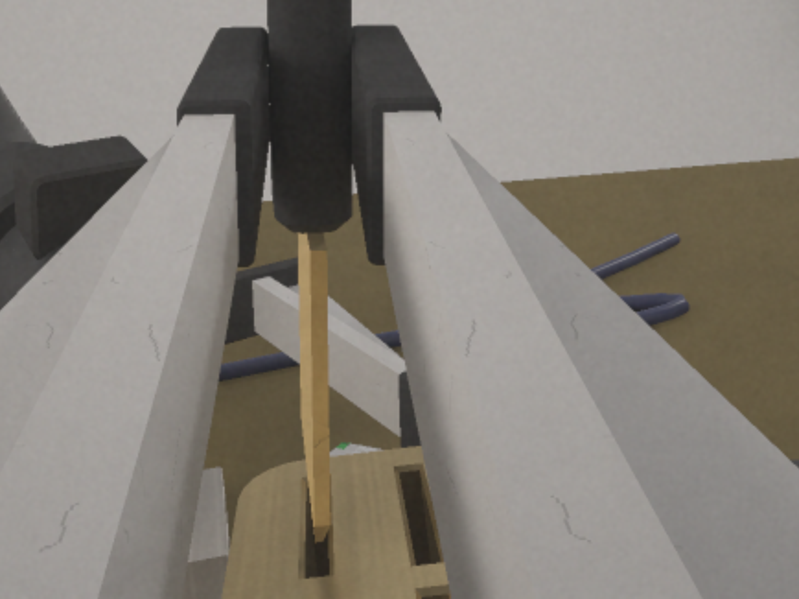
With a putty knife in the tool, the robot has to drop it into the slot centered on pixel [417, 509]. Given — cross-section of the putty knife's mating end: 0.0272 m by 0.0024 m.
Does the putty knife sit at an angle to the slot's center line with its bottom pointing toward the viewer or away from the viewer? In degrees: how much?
Away, 11°
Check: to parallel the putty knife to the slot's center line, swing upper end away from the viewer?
Yes
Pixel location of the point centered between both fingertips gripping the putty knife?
x=308, y=86
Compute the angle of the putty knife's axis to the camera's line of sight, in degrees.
51°
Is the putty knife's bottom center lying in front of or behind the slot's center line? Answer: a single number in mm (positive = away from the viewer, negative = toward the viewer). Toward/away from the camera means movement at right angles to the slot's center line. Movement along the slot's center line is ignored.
1
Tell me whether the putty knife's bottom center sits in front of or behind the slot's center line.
Behind
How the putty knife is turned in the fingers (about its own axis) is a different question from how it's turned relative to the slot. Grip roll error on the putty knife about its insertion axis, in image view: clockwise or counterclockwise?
counterclockwise
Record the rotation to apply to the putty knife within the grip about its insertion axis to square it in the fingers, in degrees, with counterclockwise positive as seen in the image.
-4°
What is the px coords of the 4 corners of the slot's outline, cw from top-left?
x=398, y=468, x=418, y=465, x=441, y=559, x=415, y=562
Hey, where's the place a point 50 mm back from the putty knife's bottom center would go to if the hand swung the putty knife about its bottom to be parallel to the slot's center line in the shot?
x=277, y=206
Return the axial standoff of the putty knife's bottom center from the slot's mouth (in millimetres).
2 mm
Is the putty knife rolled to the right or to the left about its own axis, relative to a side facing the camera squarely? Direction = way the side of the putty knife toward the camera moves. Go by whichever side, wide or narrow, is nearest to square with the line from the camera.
Right
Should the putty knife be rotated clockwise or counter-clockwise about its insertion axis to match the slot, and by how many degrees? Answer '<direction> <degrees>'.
clockwise 4
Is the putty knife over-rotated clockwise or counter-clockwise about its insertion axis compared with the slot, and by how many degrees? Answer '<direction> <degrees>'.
counter-clockwise 4
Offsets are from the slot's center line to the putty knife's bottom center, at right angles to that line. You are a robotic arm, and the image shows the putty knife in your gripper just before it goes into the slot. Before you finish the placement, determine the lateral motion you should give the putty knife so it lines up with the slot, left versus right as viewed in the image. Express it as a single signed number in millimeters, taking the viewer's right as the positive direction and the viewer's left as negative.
+17 mm
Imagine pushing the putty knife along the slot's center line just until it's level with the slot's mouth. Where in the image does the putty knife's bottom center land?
x=316, y=518
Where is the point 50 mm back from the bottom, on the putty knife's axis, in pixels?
x=310, y=221
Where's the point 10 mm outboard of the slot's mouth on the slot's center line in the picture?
x=410, y=448
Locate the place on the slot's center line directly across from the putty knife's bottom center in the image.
x=416, y=499
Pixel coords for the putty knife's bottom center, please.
x=314, y=508
